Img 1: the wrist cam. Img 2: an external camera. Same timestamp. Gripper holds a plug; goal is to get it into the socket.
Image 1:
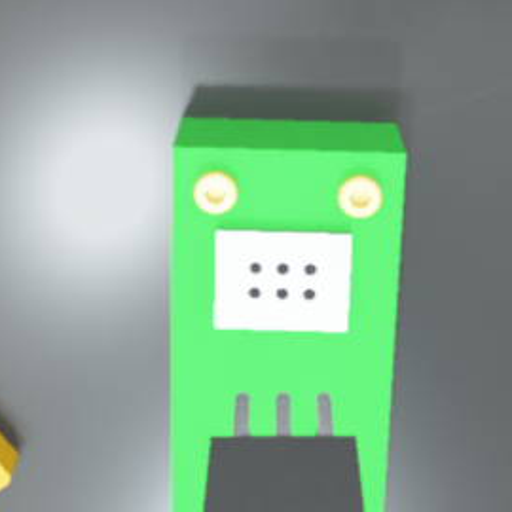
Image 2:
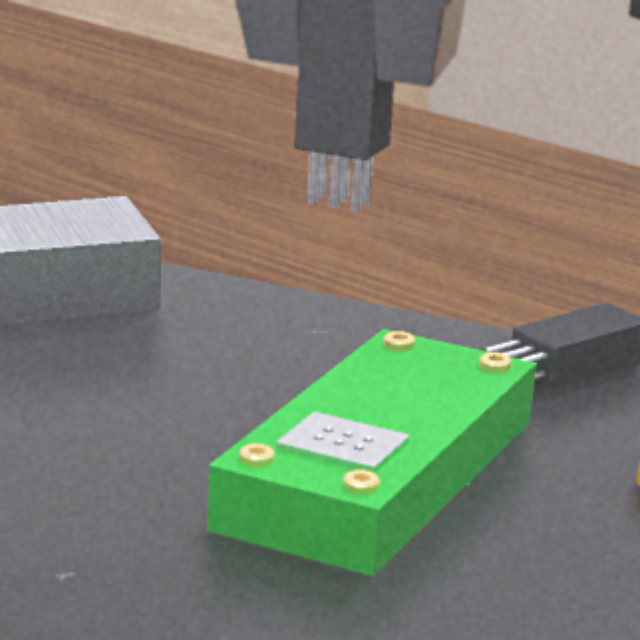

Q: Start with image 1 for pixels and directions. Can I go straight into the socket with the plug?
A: Not yet. Shift the plug 8.4 mm farther from the camera. Then guide it straight in.
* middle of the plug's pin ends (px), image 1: (282, 416)
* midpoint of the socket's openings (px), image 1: (282, 282)
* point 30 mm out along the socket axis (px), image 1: (281, 422)
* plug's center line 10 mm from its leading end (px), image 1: (283, 492)
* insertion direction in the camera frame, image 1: [0.00, -0.26, 0.97]
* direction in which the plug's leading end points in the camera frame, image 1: [0.00, -0.26, 0.96]
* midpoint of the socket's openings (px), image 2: (343, 438)
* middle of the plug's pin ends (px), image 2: (338, 203)
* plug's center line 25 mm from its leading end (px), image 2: (349, 29)
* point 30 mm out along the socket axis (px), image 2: (356, 258)
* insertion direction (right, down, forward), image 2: [-0.01, 0.84, 0.54]
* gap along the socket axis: 41.2 mm
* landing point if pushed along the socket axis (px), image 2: (321, 458)
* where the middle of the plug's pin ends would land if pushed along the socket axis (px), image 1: (283, 221)
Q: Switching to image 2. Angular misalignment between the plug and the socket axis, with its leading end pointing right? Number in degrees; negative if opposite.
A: +0.2
